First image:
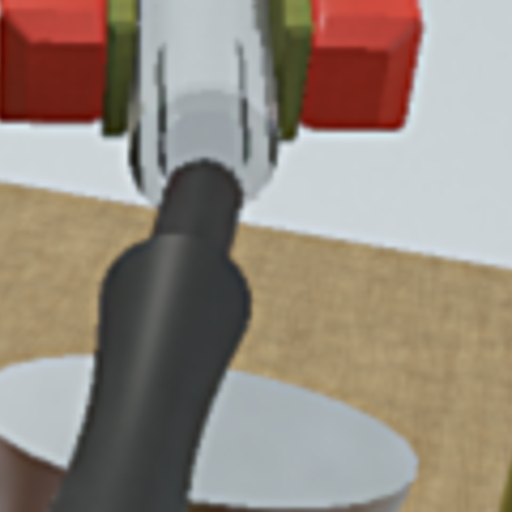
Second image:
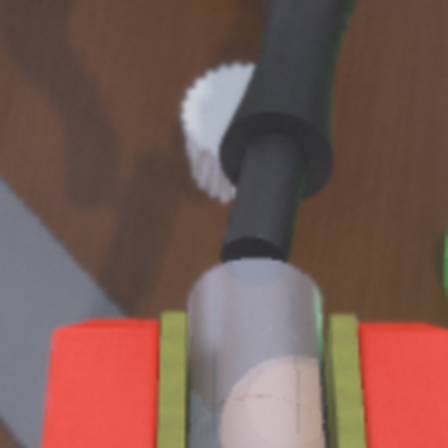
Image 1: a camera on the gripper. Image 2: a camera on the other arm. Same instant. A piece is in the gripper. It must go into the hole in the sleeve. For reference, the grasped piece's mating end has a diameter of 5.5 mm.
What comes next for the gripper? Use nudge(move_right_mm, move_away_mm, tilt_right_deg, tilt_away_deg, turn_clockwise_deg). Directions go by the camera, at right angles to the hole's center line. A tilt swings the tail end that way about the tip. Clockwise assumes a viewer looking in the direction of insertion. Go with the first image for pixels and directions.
nudge(0.1, -0.1, 9, 0, 0)
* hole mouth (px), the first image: [203, 156]
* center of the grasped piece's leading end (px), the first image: [204, 194]
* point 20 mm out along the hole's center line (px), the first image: [210, 322]
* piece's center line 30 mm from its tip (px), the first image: [131, 470]
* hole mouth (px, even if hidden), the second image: [253, 302]
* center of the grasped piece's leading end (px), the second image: [253, 261]
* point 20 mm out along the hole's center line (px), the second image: [250, 133]
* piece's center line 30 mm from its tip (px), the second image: [300, 42]
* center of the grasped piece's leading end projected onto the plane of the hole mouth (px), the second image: [254, 303]
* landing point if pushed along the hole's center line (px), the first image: [202, 158]
